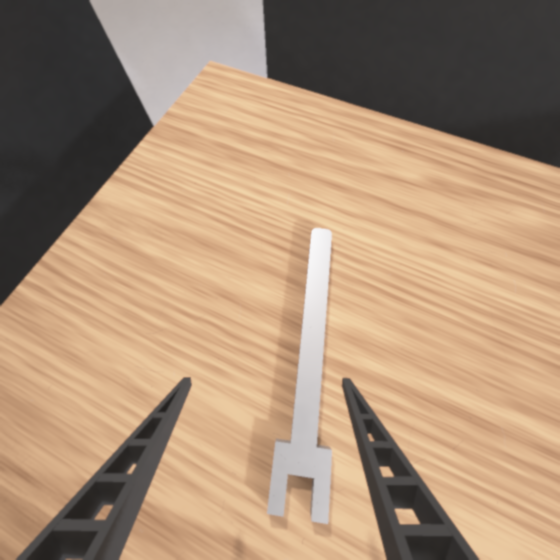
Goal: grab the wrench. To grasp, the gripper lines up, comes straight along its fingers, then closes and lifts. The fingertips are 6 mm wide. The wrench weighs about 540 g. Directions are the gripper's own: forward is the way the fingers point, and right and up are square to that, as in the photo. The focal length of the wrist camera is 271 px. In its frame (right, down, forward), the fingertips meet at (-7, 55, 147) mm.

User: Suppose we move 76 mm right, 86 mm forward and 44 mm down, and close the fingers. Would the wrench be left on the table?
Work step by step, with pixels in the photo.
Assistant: Open fingertips: (312, 355) and (404, 356)
Their height above the table: 7 mm
Way in: a finger hits the wrench at (313, 363).
Answer: Yes.

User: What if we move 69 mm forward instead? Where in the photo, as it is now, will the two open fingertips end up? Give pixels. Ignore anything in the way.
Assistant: (219, 321) and (324, 321)

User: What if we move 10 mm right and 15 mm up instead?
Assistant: (206, 358) and (362, 359)
